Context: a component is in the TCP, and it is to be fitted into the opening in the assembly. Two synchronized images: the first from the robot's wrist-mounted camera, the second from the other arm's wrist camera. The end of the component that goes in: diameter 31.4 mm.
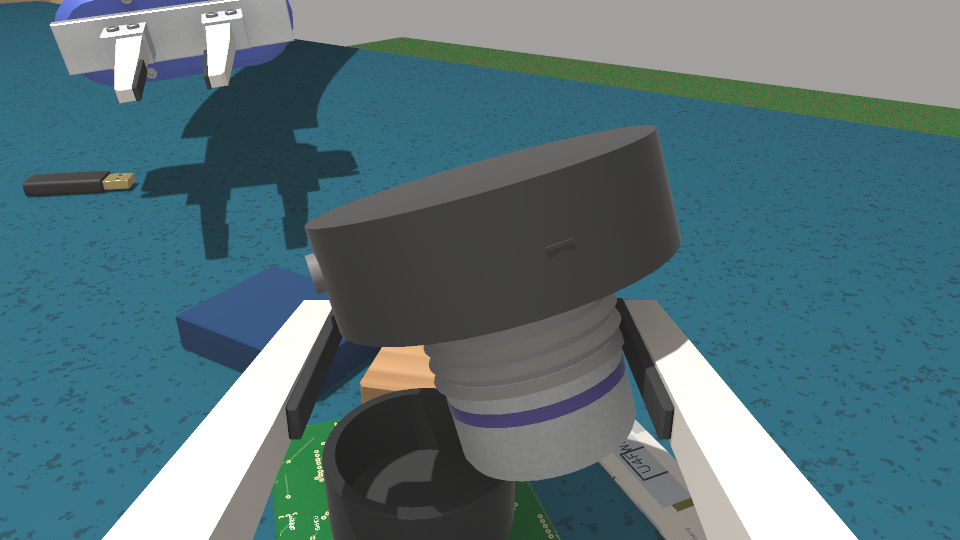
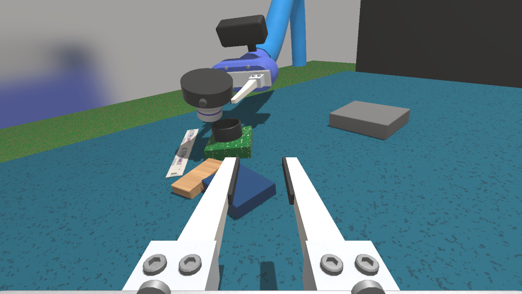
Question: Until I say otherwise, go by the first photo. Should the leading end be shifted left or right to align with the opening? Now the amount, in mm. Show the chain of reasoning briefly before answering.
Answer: Leading end at (550, 433), opening at (419, 444)
Gap along the axis ≈ 8.6 mm
Pushed straight in, it lands at (548, 470)
Its miss has a component of 128.1 px right
Scale that way ≈ 5.31 px/mm
Offset = 128.1 / 5.31 = 24.1 mm
Answer: 24.1 mm left
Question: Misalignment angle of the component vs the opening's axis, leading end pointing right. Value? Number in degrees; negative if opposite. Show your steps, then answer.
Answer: Leading end at (550, 433)
30 mm back along its center line: (506, 275)
If it were straight, that would be at (558, 284)
The difference has a component of 49.1 px left
At about 6.1 px/mm, that's 49.1 / 6.1 = 8.0 mm
Its upper end leans asin(8.0 / 30) = 15° that way, so its leading end points right
Answer: 15
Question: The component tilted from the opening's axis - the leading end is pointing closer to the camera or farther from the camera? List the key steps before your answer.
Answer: If it were straight, the component would be seen about 50° from end-on
It's seen about 63° from end-on
Its upper end leans 63 - 50 = 13° farther from the camera, so its leading end points closer to the camera
Answer: Closer
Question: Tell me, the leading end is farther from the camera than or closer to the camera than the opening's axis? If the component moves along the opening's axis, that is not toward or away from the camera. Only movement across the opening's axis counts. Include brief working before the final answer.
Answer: The first photo: leading end at (550, 433), opening at (419, 444)
The second photo: leading end at (209, 114), opening at (225, 123)
Let g be the gap along the axis, d the offset away from the first photo's camera, and s the offset to the right in the first photo
s ≈ 24.1 mm
In the first photo it looks 0.2 mm out along the axis: 0.76 g + 0.65 d - 0.07 s = 0.2
In the second photo it looks 14.3 mm out along the axis: 0.94 g - 0.3 d + 0.17 s = 14.3
Solving: g = 8.6 mm, d = -7.1 mm
Answer: Closer
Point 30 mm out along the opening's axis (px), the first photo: (413, 309)
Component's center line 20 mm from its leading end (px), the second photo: (208, 101)
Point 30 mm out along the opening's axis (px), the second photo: (221, 99)
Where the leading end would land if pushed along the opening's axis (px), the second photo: (211, 120)
